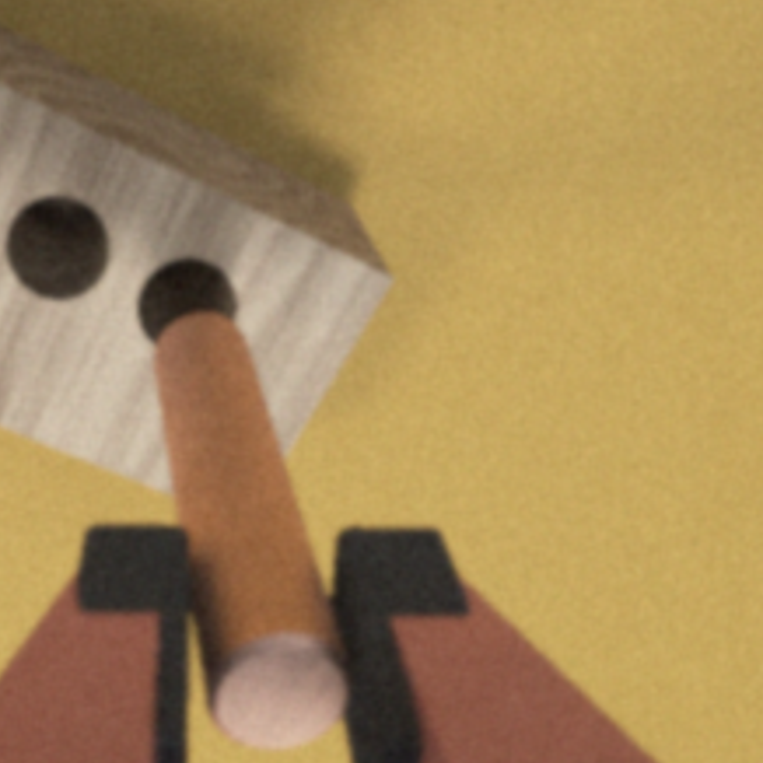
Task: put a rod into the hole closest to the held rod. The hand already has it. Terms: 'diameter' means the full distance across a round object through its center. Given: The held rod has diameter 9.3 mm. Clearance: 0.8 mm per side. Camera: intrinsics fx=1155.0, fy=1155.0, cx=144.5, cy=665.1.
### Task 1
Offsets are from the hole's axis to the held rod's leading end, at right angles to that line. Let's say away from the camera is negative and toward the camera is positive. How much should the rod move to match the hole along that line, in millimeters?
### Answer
-1.3 mm

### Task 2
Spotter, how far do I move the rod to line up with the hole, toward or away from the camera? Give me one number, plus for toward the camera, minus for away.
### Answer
-1.3 mm

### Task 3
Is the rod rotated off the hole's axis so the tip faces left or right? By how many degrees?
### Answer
1 degree left
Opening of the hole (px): (187, 308)
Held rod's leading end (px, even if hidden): (200, 357)
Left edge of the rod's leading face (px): (160, 365)
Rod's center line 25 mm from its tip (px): (231, 488)
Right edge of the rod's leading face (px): (241, 348)
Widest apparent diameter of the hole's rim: 102 px
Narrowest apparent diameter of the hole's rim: 97 px
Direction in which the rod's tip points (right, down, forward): [-0.06, -0.62, 0.78]
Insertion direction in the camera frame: [-0.04, -0.62, 0.78]
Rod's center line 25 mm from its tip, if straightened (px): (224, 488)
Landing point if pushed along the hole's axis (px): (189, 295)
